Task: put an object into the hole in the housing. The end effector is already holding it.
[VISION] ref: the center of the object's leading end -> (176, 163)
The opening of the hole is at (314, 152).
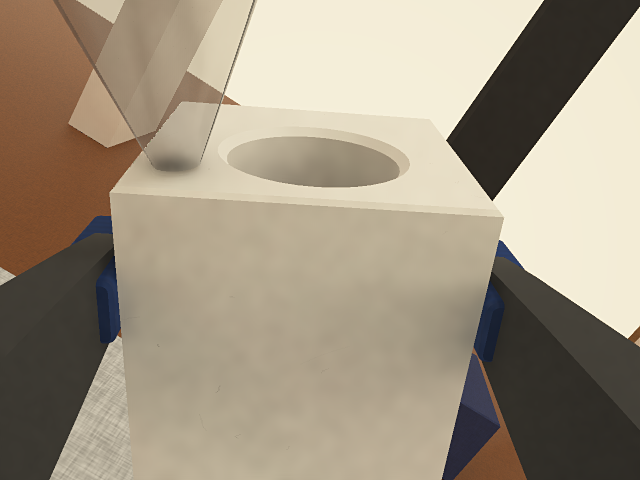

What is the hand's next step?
Swing the object's rear end 4 degrees right, pivoting on its tip. Shift the object 18.2 mm right and 8.1 mm away from the camera. Then slide it straight in.
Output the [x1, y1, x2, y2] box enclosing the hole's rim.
[226, 128, 401, 183]
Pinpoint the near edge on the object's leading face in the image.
(173, 171)
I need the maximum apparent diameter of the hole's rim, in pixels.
174
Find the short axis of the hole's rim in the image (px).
53
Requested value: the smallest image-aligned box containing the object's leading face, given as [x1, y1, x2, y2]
[152, 156, 200, 171]
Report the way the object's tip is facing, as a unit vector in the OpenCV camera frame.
[0.00, 0.89, 0.45]
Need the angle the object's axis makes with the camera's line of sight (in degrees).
72
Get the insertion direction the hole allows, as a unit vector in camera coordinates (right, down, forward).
[-0.08, 0.89, 0.45]
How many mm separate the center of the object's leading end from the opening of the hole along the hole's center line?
0.3 mm
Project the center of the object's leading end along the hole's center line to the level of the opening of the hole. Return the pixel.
(176, 166)
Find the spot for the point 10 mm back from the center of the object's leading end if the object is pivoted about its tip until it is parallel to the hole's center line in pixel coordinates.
(174, 82)
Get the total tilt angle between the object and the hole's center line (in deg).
4
